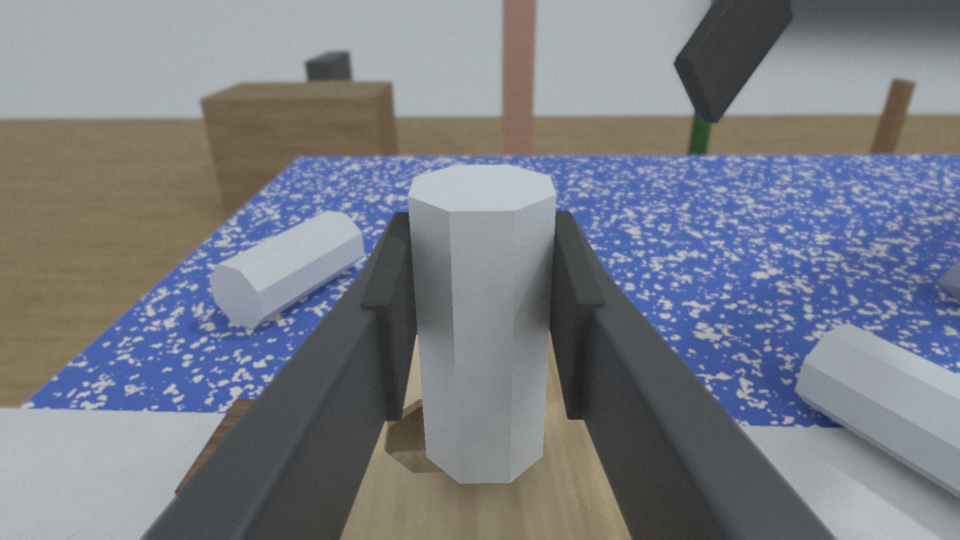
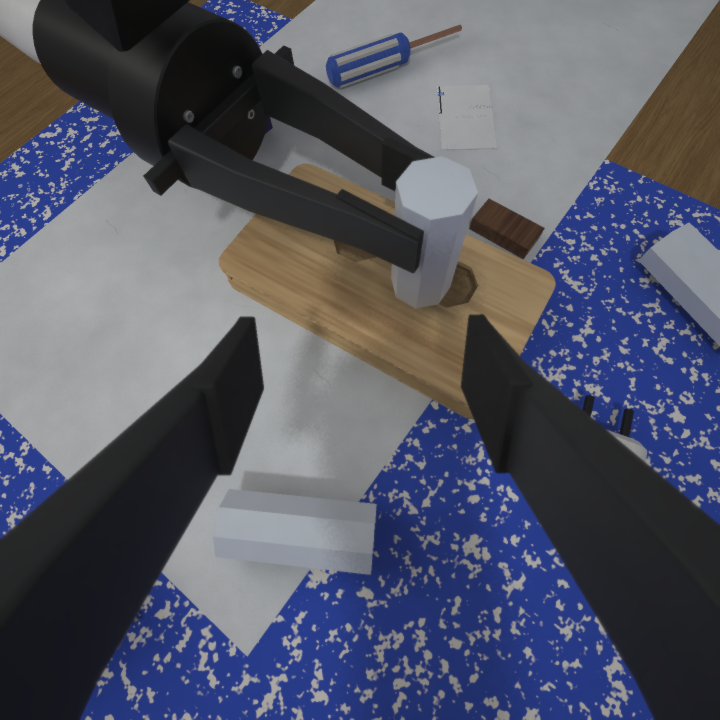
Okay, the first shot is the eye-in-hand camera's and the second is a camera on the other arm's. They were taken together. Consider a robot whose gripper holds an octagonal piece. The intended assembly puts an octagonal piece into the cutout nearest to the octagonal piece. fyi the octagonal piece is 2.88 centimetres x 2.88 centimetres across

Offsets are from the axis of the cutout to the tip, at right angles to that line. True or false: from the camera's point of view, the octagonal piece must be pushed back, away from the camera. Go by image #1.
True

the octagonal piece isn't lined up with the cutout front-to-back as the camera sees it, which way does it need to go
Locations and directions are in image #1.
back, away from the camera

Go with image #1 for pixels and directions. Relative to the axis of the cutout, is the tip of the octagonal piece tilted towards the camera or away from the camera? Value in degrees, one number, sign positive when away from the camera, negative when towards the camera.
0.0

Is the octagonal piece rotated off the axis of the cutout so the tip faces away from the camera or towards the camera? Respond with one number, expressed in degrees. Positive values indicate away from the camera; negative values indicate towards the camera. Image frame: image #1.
0.0
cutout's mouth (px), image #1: x=438, y=432
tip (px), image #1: x=484, y=439
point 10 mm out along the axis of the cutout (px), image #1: x=436, y=404
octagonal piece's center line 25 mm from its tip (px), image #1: x=483, y=359
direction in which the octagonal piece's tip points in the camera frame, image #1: [0.01, 0.89, 0.45]
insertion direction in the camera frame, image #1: [0.01, 0.89, 0.45]
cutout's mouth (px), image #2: x=448, y=282
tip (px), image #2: x=420, y=282
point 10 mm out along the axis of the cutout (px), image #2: x=451, y=272
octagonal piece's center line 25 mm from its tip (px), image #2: x=425, y=254
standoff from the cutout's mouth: 8 mm
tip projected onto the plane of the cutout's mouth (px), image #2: x=419, y=290
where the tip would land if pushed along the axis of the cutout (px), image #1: x=484, y=461

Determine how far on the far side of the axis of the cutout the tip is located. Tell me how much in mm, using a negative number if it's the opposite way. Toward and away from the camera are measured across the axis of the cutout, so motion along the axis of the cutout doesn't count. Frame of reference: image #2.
-8

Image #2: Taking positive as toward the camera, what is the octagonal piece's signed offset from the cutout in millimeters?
+8 mm

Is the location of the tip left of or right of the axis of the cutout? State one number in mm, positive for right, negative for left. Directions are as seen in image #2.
-15

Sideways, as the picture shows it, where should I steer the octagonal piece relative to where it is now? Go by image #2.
Further right
